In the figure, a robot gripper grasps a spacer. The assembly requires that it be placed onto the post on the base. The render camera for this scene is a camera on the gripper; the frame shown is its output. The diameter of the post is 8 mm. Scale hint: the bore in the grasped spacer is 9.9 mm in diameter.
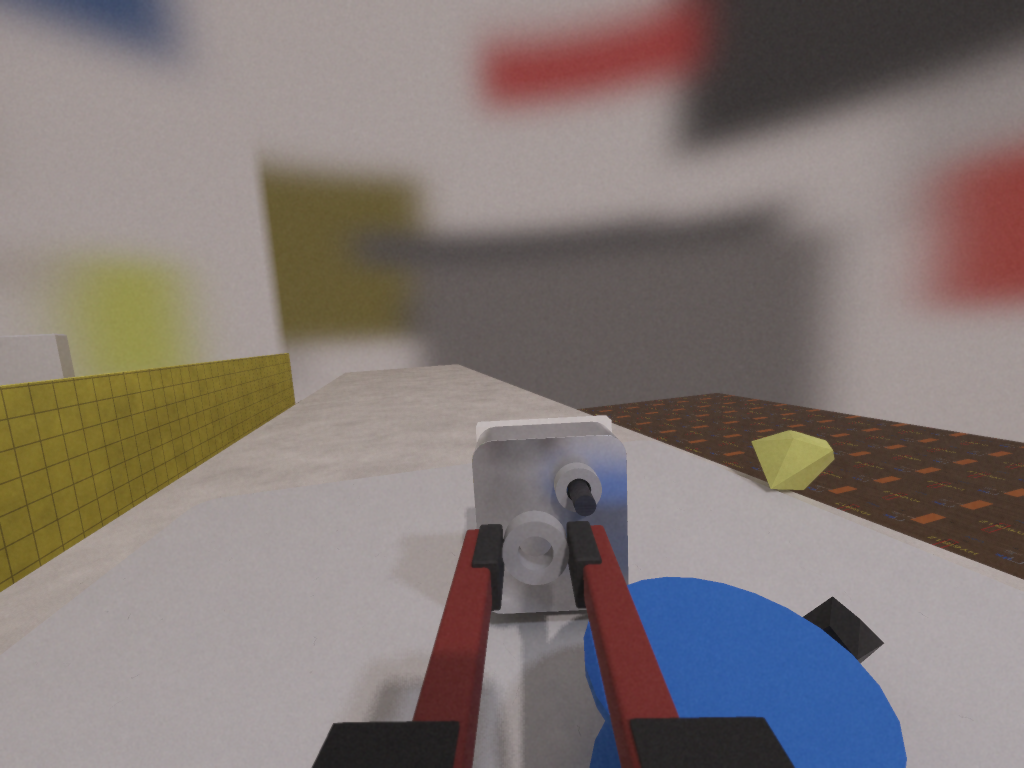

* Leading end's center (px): (535, 540)
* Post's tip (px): (585, 505)
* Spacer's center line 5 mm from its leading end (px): (535, 549)
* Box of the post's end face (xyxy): [574, 495, 596, 516]
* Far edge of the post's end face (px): (587, 515)
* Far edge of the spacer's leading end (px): (543, 569)
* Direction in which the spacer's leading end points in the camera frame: [0.05, -0.10, 0.99]
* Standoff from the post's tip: 26.7 mm
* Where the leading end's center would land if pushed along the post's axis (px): (531, 501)
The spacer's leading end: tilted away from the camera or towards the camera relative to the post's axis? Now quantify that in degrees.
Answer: 2 degrees away
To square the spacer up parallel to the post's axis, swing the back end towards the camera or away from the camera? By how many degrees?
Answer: 2 degrees away
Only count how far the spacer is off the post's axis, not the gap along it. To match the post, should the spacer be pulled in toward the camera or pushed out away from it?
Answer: Pushed out
